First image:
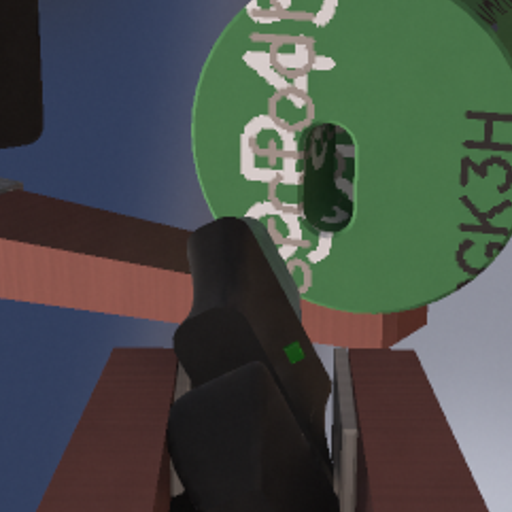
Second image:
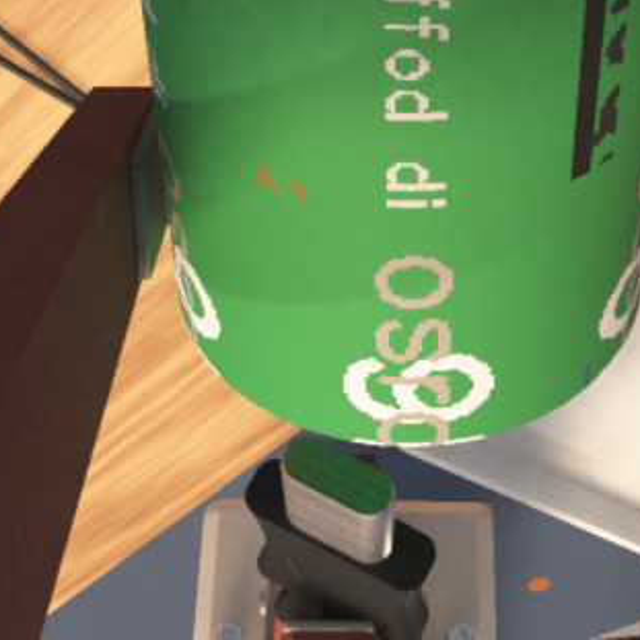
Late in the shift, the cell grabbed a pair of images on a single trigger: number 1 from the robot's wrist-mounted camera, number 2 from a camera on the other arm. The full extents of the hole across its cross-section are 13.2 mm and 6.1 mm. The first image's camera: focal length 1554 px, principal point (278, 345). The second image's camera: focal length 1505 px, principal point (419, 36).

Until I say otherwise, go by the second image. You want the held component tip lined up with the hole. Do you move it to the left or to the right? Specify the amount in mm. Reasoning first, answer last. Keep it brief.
Tip at (337, 475), hole at (361, 292)
Gap along the axis ≈ 25.1 mm
Pushed straight in, it lands at (329, 291)
Its miss has a component of 31.5 px to the left
Scale that way ≈ 11.52 px/mm
Offset = 31.5 / 11.52 = 2.7 mm
Final answer: 2.7 mm right
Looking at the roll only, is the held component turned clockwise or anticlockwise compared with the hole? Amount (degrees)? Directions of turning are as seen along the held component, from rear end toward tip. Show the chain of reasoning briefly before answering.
Across its tip, its midline runs from (287, 448) to (389, 501)
Matched to the hole, that would run from (279, 474) to (395, 475)
So it's rolled about 27° anticlockwise
Final answer: 27° anticlockwise
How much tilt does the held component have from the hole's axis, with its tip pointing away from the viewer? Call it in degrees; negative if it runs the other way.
-18
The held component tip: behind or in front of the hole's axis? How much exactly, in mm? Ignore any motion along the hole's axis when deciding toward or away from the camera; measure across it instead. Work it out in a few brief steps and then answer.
The second image: tip at (337, 475), hole at (361, 292)
The first image: tip at (261, 266), hole at (327, 179)
Let g be the gap along the axis, d the offset away from the second image's camera, and s the offset to the right in the second image
s ≈ -2.7 mm
In the second image it looks 17.4 mm out along the axis: 0.7 g - 0.71 d - 0.01 s = 17.4
In the first image it looks 2.0 mm across the axis (down is positive): 0.76 d - 0.65 s = 2.0
Solving: g = 25.1 mm, d = 0.3 mm
Final answer: 0.3 mm behind
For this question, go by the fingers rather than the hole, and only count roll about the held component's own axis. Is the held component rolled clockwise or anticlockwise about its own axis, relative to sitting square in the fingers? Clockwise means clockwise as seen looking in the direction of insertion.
Anticlockwise
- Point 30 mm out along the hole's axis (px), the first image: (245, 255)
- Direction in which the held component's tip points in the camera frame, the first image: [-0.01, -0.39, 0.92]
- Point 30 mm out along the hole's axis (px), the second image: (366, 507)
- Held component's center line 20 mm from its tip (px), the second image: (340, 540)
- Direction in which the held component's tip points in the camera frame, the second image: [0.03, -0.59, -0.81]
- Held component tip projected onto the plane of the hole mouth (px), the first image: (327, 202)
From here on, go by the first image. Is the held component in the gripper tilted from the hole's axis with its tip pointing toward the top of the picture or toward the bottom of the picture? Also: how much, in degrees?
2° up
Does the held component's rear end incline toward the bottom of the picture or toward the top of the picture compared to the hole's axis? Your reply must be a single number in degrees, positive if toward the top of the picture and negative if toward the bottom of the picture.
-2
